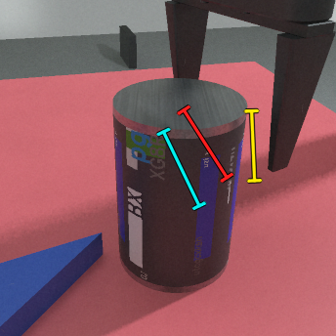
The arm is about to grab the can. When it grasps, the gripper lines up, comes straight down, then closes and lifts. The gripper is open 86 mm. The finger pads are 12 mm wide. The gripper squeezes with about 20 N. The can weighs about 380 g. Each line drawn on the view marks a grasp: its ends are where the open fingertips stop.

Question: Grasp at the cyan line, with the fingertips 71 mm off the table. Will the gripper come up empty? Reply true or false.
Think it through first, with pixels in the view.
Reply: Open fingertips: (163, 131) and (199, 205)
Way in: clear.
The fingers overlap it by 39 mm from their tips.
Width at the pads: 73 mm
Once gripped, the pads press on it head-on.
Weight: about 380 g
Center of mass: (176, 183), 1 mm horizontally from the middle of where it's gripped
The pads can hold that.
Answer: false
